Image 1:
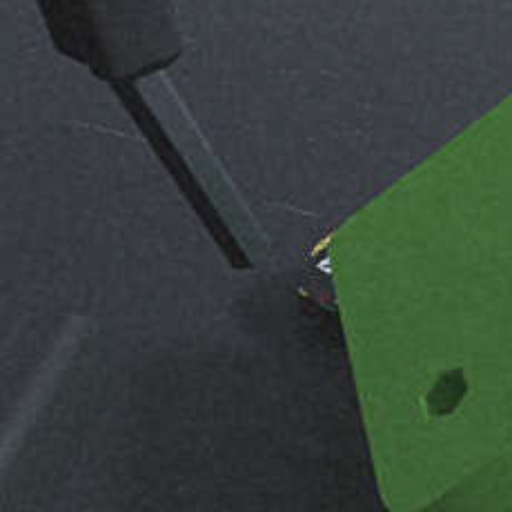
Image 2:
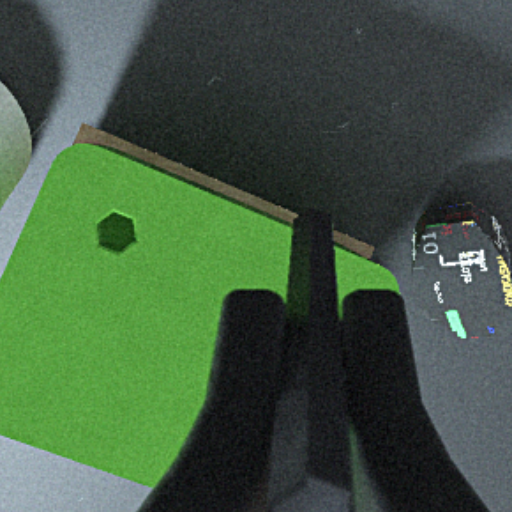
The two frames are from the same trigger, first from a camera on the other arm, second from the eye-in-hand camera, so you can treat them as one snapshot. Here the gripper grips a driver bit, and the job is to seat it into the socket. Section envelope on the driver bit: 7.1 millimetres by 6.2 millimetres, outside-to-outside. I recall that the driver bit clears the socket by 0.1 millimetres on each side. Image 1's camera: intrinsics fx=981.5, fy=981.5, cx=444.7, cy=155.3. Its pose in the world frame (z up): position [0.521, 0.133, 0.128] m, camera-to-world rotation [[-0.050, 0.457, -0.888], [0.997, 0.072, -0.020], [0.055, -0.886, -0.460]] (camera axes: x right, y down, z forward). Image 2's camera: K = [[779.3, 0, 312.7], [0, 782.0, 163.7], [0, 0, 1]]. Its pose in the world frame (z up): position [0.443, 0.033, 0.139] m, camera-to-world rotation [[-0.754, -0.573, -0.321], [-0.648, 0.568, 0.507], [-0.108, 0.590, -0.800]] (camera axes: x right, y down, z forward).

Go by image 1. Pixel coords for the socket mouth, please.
[443, 393]
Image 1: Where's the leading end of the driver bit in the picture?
[252, 255]
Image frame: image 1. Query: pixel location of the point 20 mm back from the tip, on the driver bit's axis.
[189, 158]
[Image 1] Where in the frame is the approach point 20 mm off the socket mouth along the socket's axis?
[352, 307]
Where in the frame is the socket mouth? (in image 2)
[116, 232]
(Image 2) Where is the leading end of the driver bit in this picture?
[313, 227]
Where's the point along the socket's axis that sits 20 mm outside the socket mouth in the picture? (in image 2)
[106, 245]
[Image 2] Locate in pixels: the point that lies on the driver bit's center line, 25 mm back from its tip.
[313, 283]
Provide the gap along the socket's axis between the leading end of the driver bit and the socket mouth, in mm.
19.2
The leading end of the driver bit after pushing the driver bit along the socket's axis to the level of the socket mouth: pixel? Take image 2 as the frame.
[295, 217]
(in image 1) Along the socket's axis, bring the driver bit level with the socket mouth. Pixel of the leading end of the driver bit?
[331, 327]
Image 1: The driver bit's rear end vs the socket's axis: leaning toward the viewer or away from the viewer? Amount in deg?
10° toward
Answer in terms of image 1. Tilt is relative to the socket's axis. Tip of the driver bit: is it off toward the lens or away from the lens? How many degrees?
Away from the lens, 10°
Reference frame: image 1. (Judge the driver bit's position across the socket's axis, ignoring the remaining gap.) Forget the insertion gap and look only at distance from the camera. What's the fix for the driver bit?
Move it toward the camera.
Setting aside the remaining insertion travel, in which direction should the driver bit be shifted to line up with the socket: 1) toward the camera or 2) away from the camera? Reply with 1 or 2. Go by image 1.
1
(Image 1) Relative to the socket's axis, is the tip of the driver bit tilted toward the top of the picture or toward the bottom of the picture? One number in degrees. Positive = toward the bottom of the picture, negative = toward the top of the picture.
12
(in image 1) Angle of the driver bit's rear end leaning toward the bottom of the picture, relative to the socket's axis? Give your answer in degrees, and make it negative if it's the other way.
-12
